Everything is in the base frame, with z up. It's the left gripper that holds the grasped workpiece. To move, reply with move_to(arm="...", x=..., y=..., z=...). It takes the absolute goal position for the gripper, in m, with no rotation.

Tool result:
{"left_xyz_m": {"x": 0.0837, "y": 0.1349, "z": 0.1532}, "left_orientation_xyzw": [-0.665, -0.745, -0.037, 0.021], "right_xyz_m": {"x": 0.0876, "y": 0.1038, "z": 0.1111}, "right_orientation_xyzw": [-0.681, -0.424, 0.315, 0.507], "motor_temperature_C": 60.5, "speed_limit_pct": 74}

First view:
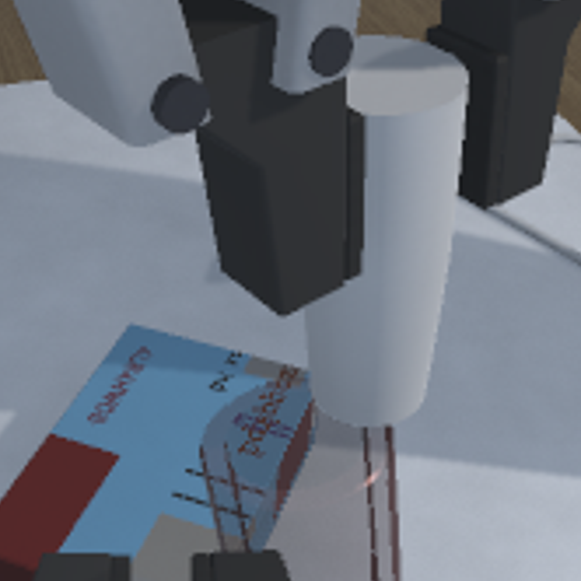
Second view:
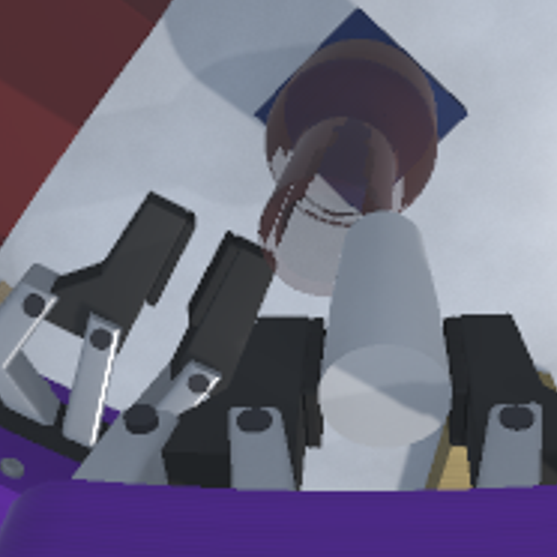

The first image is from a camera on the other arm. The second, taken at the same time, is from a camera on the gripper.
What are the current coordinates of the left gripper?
{"x": 0.0837, "y": 0.1349, "z": 0.1532}
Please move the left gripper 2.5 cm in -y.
move_to(arm="left", x=0.0837, y=0.1099, z=0.1532)
